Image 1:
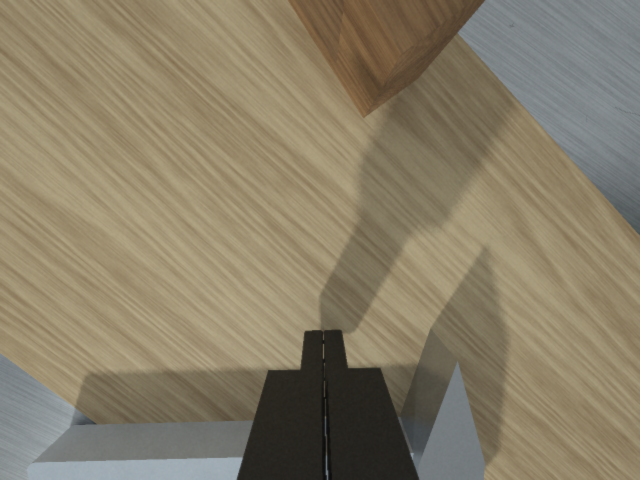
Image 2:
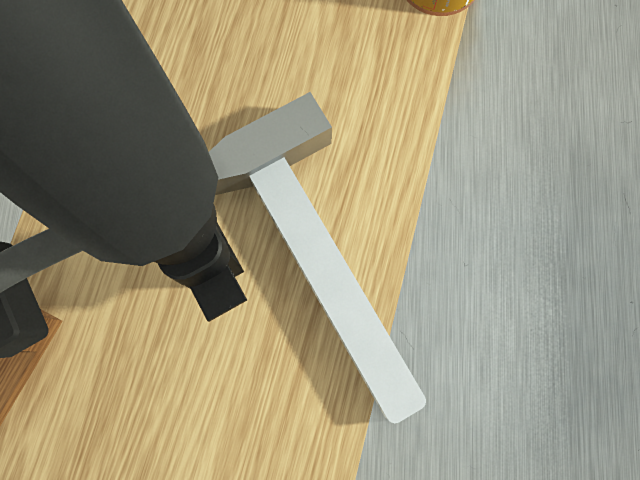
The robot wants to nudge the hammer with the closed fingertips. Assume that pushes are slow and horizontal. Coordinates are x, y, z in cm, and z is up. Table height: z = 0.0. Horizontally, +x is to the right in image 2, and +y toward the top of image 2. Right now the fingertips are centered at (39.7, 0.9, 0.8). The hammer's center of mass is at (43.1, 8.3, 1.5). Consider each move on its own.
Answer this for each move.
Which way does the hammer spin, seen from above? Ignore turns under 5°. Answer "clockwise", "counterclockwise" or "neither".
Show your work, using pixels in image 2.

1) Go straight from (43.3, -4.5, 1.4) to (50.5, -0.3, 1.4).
Center of mass: (269, 162)
Path: (268, 344) to (375, 283)
Looking along the push, its line passes 11.2 cm right of the center of mass.
Pushing on the right turns it counterclockwise.
Answer: counterclockwise

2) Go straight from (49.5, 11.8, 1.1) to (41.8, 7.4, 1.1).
Center of mass: (269, 162)
Path: (357, 118) to (250, 176)
Looking along the push, its line passes 0.1 cm left of the center of mass.
That leaves almost no lever to turn it.
Answer: neither

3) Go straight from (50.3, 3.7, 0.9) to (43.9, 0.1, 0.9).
Center of mass: (269, 162)
Path: (370, 227) to (278, 278)
Looking along the push, its line passes 7.6 cm left of the center of mass.
Pushing on the left turns it clockwise.
Answer: clockwise

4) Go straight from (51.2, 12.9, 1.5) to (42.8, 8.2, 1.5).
Center of mass: (269, 162)
Path: (380, 102) to (264, 164)
The line of the push goes through the center of mass.
That leaves almost no lever to turn it.
Answer: neither

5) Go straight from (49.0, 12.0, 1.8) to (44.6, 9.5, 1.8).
Center of mass: (269, 162)
Path: (351, 112) to (289, 145)
Looking along the push, its line passes 0.3 cm right of the center of mass.
That leaves almost no lever to turn it.
Answer: neither

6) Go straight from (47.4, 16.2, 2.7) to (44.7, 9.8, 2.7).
Center of mass: (269, 162)
Path: (328, 53) to (291, 137)
Looking along the push, its line passes 0.9 cm left of the center of mass.
Pushing on the left turns it clockwise.
Answer: clockwise
